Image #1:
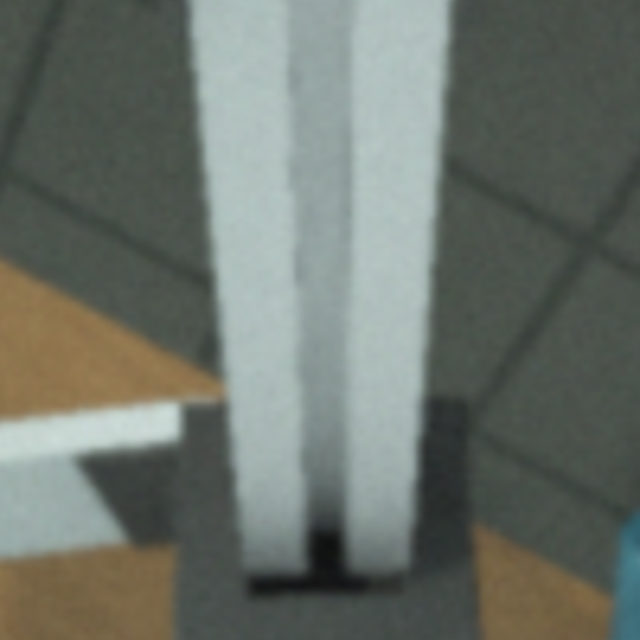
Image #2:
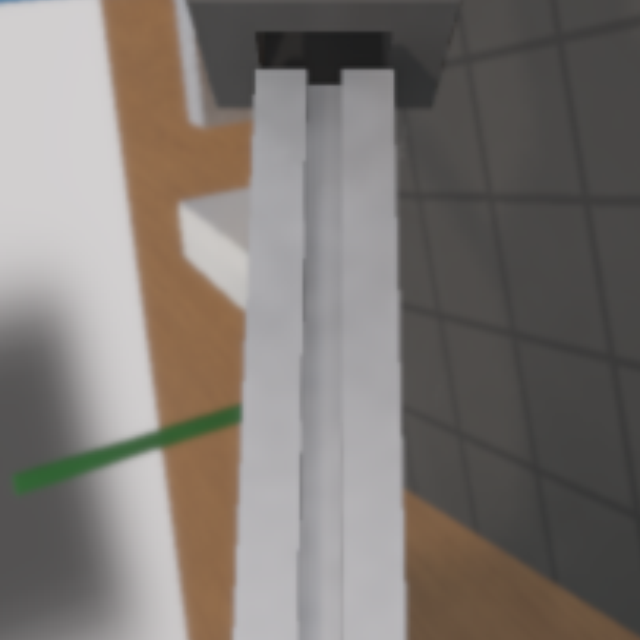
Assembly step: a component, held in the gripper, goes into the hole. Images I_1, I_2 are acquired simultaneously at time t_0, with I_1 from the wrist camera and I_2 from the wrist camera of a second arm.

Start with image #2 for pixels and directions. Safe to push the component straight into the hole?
Yes. It's lined up and straight, so push it straight in.
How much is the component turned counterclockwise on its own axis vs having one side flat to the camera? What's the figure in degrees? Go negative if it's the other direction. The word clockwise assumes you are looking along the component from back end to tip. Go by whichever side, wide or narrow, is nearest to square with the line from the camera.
0.2
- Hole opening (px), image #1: (325, 523)
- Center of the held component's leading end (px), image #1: (325, 501)
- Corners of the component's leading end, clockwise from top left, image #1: (246, 434), (401, 431), (407, 570), (245, 574)
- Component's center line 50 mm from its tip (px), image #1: (321, 169)
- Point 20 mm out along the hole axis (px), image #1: (321, 416)
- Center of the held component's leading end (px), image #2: (324, 96)
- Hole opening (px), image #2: (323, 62)
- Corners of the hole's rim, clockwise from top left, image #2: (254, 31), (393, 31), (384, 89), (263, 89)
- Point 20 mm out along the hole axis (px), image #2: (323, 225)
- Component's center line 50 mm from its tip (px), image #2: (320, 570)
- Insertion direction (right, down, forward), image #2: [0.00, -0.93, 0.36]
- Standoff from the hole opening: 4.5 mm
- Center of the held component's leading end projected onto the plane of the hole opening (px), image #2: (324, 62)
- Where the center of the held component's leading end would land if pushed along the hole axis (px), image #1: (326, 523)
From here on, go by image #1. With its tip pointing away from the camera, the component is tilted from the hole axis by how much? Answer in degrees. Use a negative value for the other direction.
0.5
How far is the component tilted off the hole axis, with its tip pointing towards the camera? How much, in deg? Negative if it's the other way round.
-0.5
